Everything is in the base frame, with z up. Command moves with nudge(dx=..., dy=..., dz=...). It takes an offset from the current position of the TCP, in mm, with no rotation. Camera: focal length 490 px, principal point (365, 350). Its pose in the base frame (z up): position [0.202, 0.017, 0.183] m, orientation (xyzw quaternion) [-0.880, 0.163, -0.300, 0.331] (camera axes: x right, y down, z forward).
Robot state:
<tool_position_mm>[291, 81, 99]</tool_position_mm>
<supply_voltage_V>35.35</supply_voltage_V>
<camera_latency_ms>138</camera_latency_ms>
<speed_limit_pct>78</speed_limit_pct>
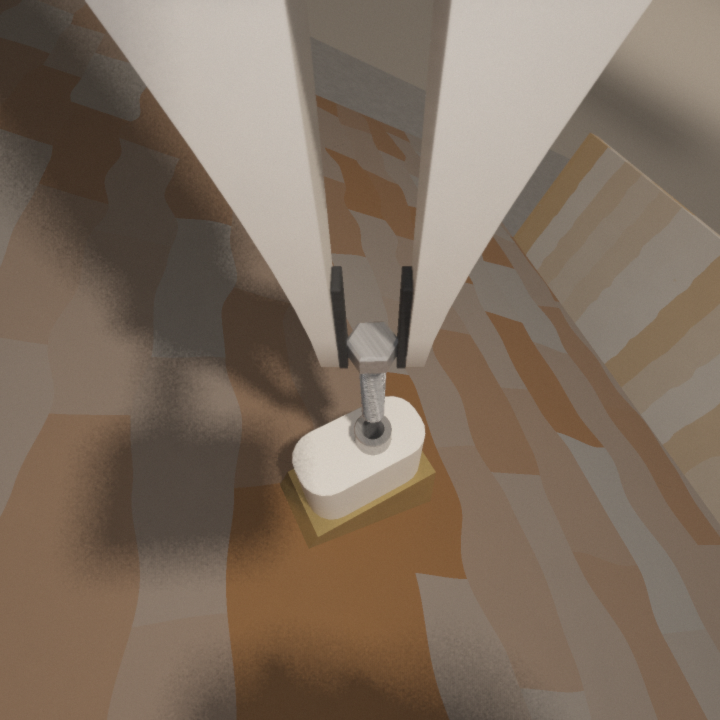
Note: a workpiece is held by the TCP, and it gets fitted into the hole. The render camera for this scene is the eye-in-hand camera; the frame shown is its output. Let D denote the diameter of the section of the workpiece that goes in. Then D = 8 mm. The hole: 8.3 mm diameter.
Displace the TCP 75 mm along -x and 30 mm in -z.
nudge(dx=-75, dy=0, dz=-30)
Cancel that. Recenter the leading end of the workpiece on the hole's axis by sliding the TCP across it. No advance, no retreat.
nudge(dx=-1, dy=-2, dz=-1)
